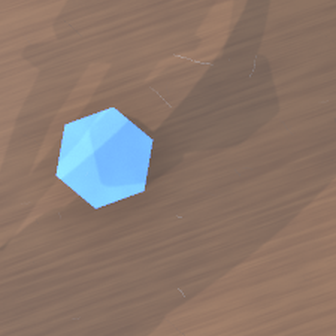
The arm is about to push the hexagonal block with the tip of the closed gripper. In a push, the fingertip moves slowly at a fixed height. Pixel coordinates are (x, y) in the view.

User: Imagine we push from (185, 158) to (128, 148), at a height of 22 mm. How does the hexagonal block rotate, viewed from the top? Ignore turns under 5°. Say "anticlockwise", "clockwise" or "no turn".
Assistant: anticlockwise
